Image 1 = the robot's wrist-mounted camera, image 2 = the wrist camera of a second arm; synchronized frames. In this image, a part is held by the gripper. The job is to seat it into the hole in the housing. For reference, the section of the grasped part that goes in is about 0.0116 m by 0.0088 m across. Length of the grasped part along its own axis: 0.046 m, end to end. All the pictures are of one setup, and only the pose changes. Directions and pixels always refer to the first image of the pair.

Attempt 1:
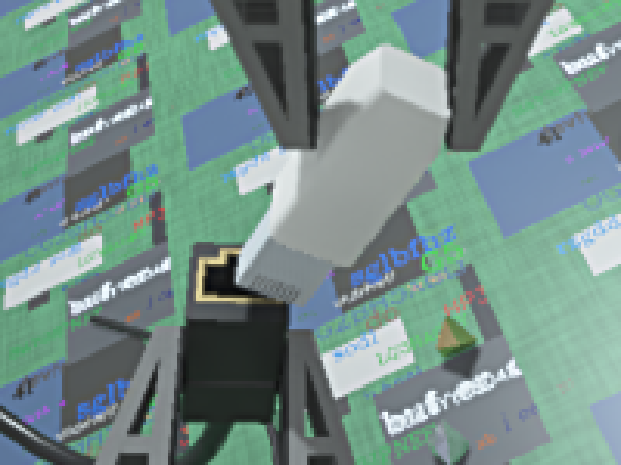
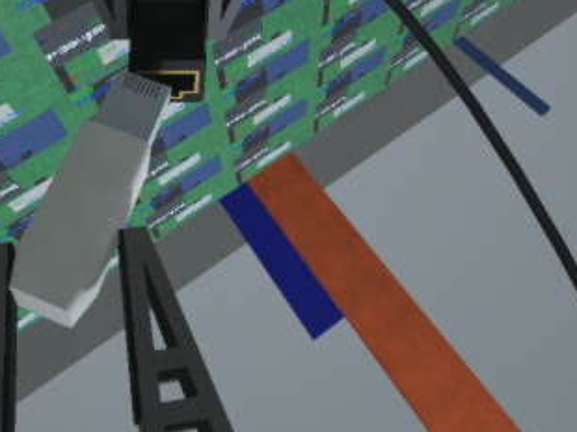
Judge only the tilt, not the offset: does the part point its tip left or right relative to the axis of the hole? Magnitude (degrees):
19.7° left
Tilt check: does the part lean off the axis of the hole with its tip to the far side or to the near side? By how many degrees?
0.3° to the near side
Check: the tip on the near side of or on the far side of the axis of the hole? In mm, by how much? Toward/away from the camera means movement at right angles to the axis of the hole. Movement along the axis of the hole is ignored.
1.1 mm to the near side
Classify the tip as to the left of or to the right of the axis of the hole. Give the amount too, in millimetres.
4.9 mm right
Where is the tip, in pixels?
(271, 280)
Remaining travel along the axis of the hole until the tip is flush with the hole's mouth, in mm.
2.1 mm

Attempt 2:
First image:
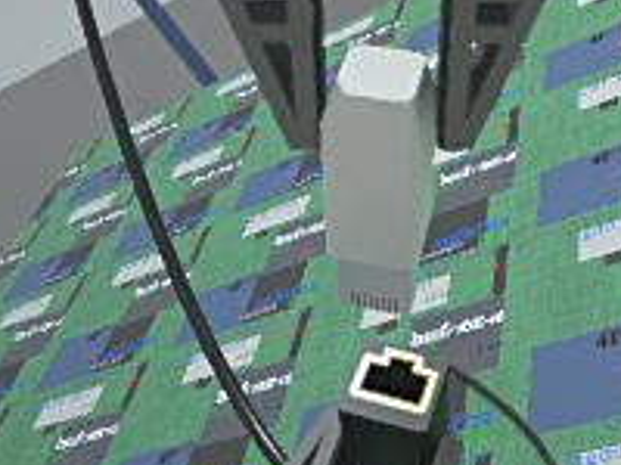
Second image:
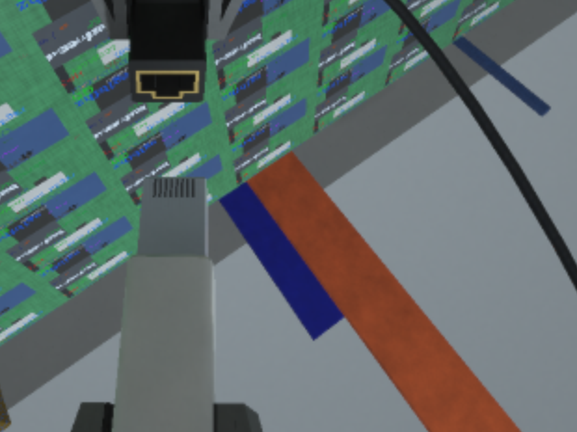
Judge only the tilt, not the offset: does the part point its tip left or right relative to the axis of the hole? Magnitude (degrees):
2.6° left
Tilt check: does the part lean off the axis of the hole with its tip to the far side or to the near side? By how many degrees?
1.1° to the far side
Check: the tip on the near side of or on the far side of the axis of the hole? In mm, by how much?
0.3 mm to the far side
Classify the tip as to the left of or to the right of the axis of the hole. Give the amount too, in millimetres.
1.6 mm left
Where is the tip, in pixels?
(379, 295)
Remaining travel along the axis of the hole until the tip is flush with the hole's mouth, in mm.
23.5 mm

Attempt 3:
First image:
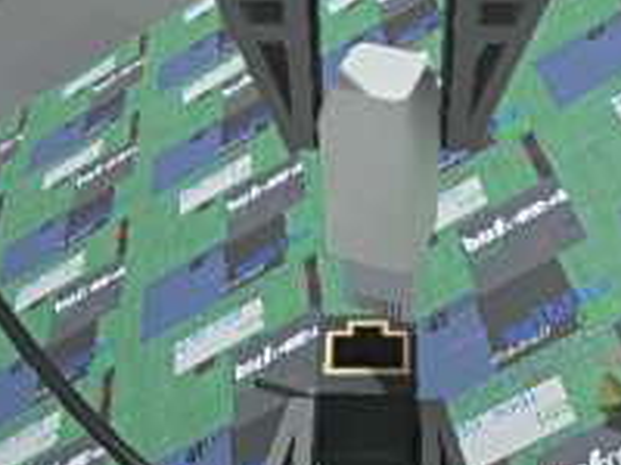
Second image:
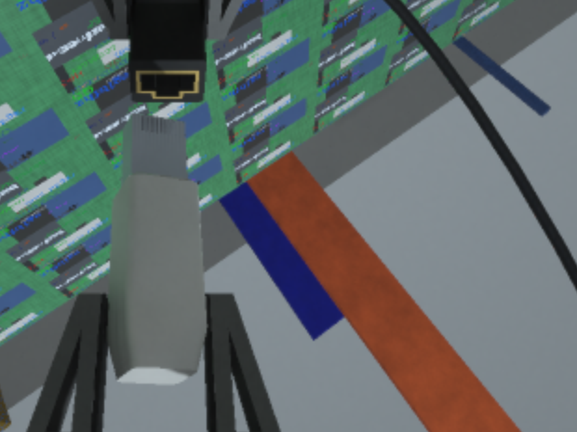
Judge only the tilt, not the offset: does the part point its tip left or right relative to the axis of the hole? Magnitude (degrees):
1.5° right
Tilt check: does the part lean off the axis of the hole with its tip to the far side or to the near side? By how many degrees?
1.4° to the far side
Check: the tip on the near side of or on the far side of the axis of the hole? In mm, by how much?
4.2 mm to the far side
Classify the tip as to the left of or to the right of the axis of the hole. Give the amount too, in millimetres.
2.9 mm right
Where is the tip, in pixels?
(385, 299)
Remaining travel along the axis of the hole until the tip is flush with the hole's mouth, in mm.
7.9 mm

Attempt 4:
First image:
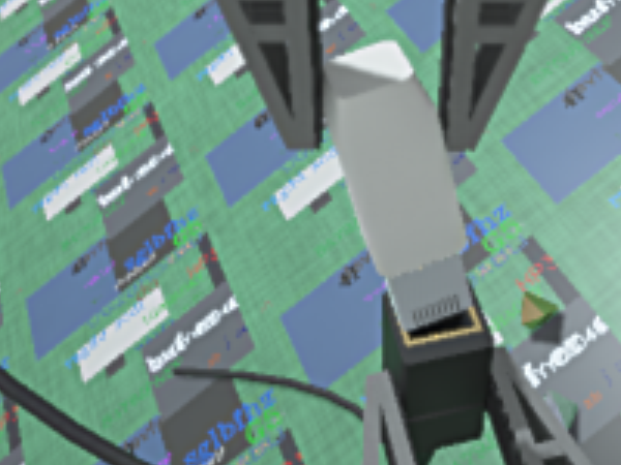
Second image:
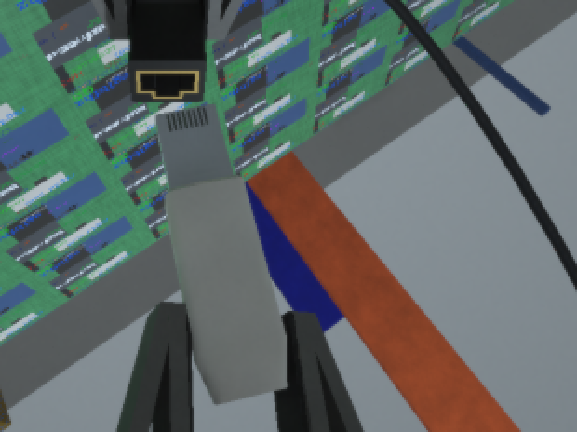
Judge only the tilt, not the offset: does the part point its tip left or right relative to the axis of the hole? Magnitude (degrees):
13.4° right
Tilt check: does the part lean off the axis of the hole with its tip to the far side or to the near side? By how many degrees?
3.9° to the near side
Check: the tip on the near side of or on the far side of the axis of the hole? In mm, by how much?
7.1 mm to the near side
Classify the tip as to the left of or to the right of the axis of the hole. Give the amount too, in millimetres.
1.0 mm left
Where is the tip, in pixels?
(432, 305)
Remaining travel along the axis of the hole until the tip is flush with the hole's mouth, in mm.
12.2 mm

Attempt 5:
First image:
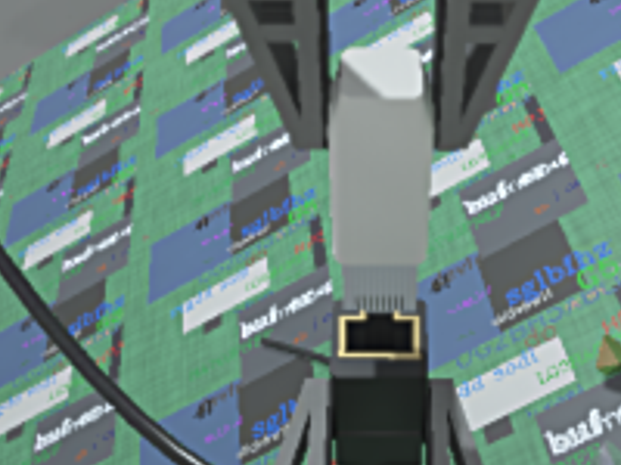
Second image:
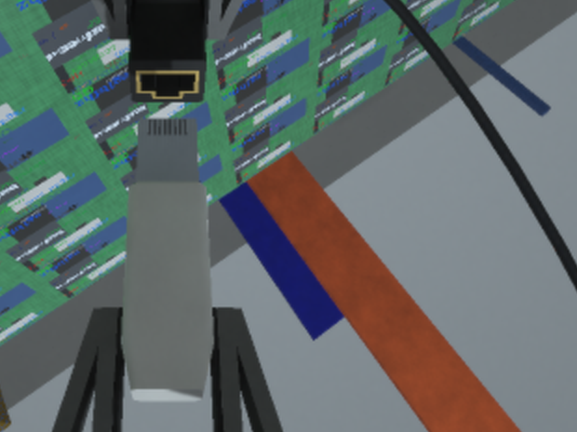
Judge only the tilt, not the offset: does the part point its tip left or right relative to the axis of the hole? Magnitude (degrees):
0.0°
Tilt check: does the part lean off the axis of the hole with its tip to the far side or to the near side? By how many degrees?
0.0°
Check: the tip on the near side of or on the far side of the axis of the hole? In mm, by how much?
0.0 mm
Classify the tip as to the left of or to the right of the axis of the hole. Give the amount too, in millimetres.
0.0 mm
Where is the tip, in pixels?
(379, 295)
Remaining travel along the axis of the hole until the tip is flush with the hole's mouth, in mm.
10.8 mm

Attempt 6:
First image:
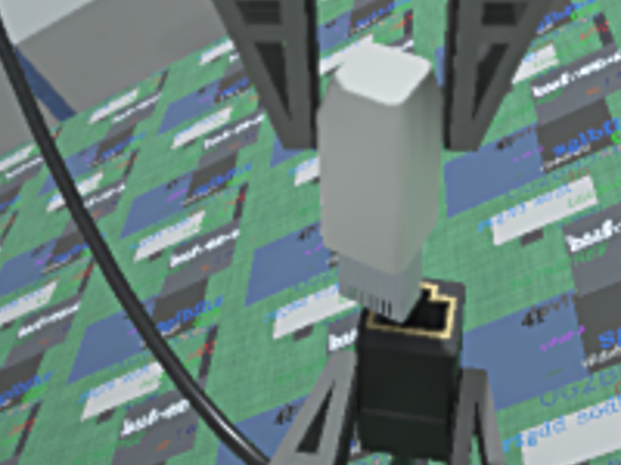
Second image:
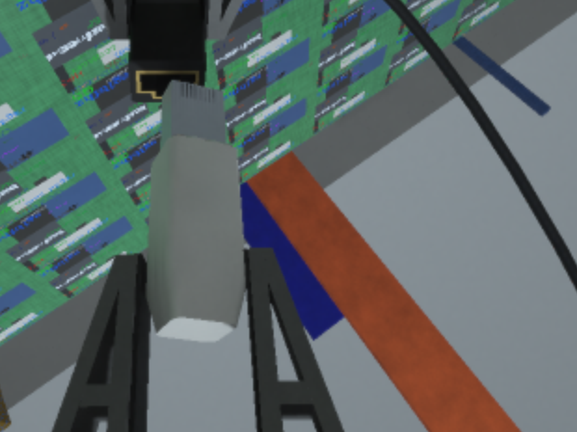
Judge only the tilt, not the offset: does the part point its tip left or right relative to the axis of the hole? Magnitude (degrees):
0.7° left
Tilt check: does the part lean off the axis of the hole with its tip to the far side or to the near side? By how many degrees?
2.5° to the far side
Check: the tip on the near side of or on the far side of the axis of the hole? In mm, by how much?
1.5 mm to the far side
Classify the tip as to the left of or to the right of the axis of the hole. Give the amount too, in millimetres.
5.2 mm left
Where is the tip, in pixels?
(379, 295)
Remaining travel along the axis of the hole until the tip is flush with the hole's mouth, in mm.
2.4 mm
